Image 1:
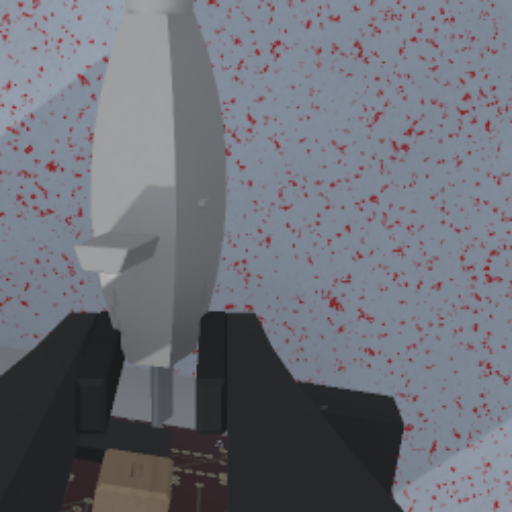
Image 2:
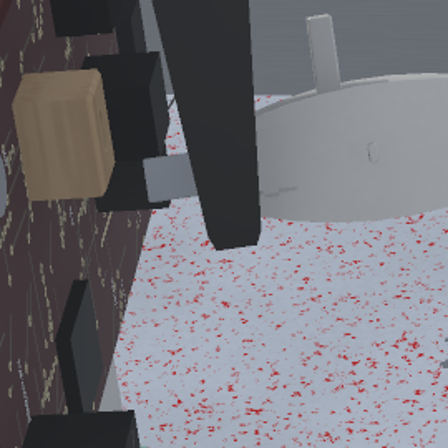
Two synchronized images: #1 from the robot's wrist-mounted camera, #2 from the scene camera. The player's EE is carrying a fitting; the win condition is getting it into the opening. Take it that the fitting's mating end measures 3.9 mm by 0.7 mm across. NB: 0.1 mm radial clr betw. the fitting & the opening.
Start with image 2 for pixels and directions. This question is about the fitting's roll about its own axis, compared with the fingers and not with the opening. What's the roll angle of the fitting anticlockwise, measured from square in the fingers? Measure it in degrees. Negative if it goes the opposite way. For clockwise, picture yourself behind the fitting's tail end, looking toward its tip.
-20.9
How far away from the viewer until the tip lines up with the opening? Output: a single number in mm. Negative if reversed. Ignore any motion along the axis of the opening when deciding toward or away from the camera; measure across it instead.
-0.6
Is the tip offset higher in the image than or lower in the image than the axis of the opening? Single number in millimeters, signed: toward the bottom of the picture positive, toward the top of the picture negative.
4.5
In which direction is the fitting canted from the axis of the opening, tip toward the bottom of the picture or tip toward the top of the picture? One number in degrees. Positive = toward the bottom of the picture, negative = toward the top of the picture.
4.5
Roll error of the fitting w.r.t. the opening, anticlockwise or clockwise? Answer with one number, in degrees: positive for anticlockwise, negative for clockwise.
-20.9
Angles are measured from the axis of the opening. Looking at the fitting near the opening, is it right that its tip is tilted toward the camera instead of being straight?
Yes
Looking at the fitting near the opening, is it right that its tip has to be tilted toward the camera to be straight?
No
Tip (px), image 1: [162, 420]
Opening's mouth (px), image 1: [137, 470]
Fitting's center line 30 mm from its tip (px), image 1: [160, 83]
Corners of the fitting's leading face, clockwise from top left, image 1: [150, 426], [167, 413], [174, 414], [157, 427]
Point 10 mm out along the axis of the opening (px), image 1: [155, 359]
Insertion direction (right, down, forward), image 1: [-0.17, 0.98, 0.13]
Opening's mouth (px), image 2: [103, 132]
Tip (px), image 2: [146, 181]
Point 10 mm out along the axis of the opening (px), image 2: [216, 124]
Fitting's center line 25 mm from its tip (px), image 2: [428, 140]
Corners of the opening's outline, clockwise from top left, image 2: [101, 109], [107, 150], [106, 155], [99, 113]
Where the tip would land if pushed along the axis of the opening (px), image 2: [108, 183]
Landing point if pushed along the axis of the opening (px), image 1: [156, 456]
